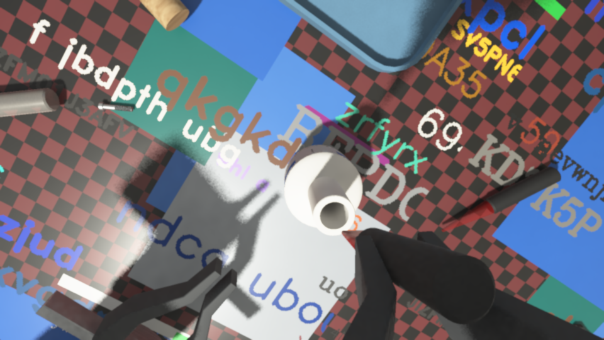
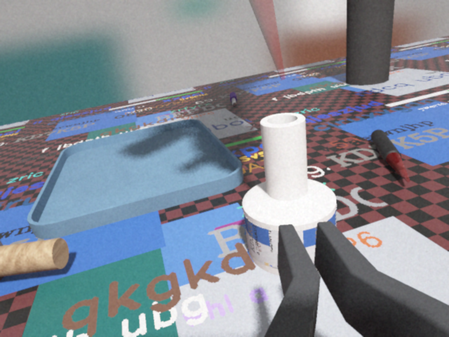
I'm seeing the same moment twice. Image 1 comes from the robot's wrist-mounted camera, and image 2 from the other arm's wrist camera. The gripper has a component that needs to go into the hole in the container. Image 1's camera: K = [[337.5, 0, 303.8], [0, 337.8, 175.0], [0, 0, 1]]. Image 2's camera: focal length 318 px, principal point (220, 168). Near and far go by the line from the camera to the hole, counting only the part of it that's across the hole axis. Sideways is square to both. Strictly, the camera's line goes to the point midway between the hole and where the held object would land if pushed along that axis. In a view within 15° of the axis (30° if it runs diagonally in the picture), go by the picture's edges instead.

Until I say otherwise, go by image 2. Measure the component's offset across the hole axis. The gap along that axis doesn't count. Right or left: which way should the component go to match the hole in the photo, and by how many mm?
Left, 1.5 mm
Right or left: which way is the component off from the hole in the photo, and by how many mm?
Right, 1.5 mm
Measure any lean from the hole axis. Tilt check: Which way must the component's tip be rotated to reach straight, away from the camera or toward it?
The tip must be rotated 12.1° away from the camera.
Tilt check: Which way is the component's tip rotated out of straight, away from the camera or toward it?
The tip is rotated 12.1° toward the camera.
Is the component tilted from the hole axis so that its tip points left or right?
right
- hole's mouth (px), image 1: (334, 215)
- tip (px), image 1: (343, 232)
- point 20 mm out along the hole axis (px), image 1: (341, 233)
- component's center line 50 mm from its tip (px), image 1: (391, 255)
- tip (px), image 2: (283, 79)
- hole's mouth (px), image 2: (282, 119)
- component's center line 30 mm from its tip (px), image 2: (262, 5)
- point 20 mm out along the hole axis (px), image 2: (279, 72)
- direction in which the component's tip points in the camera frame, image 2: [0.31, 0.94, 0.17]
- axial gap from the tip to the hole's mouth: 16.8 mm
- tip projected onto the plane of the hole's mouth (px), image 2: (285, 118)
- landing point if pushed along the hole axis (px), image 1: (337, 217)
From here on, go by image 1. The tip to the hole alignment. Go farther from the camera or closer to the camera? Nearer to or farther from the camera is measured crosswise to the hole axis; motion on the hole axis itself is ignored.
closer
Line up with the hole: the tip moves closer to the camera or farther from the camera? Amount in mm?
closer, 1.4 mm
